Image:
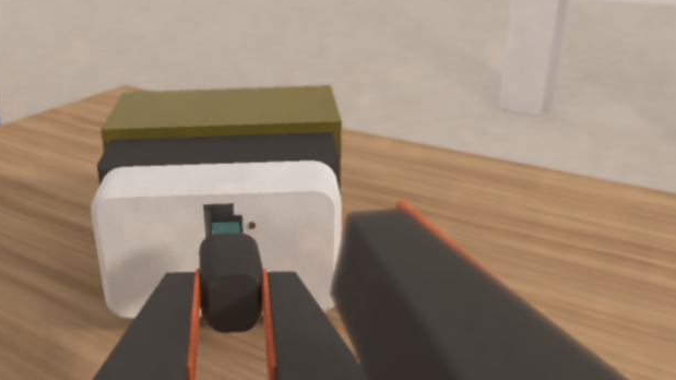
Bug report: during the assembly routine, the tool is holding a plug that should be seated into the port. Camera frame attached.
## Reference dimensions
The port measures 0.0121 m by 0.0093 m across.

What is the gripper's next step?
Tilt the plug's back end 5° left and 5° away from the camera, pivoting on its tip. Twist it 3° counterclockwise, as seen from its back end. Move the plug 2 mm left and 1 mm away from the camera. Then guide it straight in.
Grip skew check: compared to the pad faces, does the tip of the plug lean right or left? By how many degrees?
Left, 3°
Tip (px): [225, 243]
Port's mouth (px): [219, 226]
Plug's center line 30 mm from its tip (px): [232, 298]
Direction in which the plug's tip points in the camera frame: [-0.09, -0.41, 0.91]
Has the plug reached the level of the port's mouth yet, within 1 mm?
No
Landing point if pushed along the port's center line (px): [227, 224]
